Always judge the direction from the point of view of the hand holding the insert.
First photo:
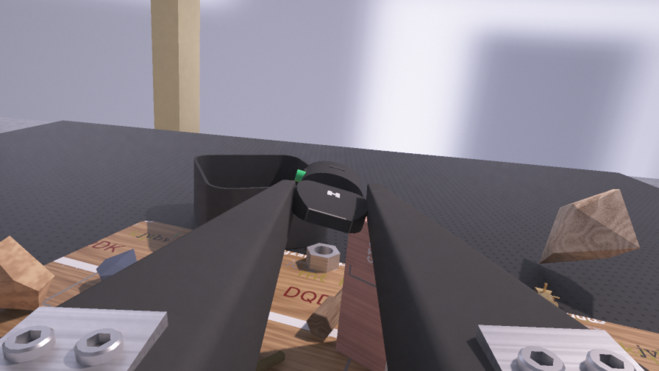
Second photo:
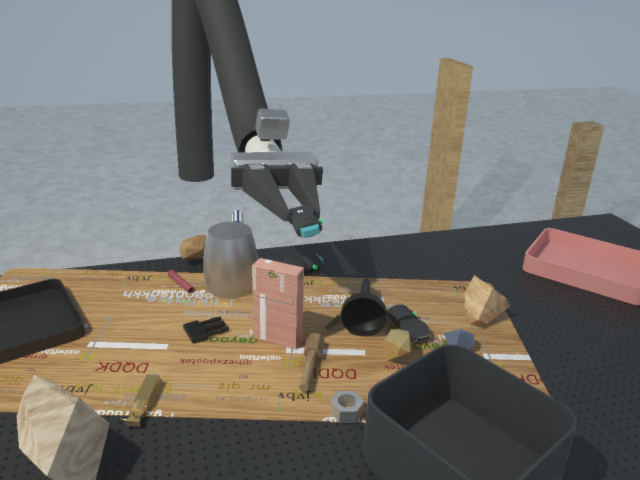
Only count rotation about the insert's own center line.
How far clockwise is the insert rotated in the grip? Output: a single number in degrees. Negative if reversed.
14
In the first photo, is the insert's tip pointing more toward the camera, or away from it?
Away
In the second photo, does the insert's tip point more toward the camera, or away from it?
Toward
